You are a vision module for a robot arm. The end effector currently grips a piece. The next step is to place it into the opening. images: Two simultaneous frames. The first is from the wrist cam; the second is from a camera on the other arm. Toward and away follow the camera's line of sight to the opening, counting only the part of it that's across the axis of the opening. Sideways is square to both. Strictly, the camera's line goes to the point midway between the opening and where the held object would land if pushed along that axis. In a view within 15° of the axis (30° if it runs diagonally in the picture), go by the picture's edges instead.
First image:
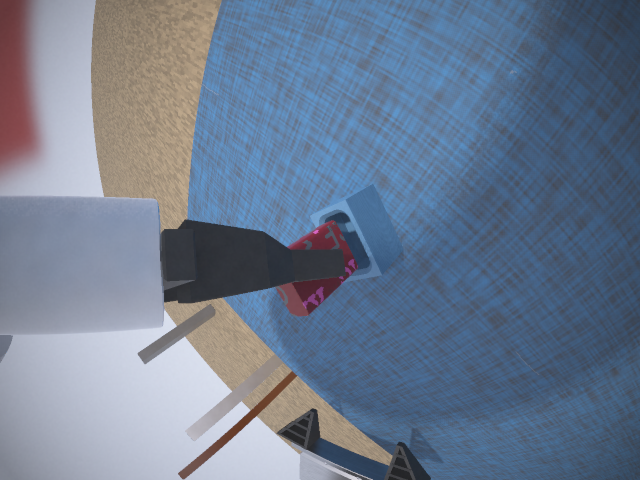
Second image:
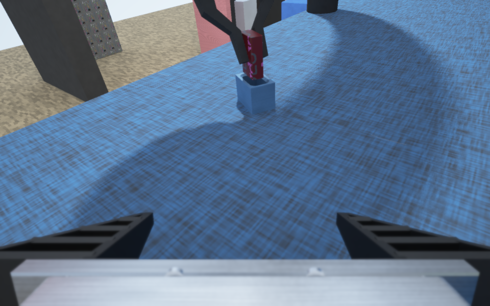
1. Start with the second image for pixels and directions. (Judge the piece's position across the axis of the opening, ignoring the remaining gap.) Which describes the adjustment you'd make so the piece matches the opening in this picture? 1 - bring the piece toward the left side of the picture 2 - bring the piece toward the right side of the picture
2
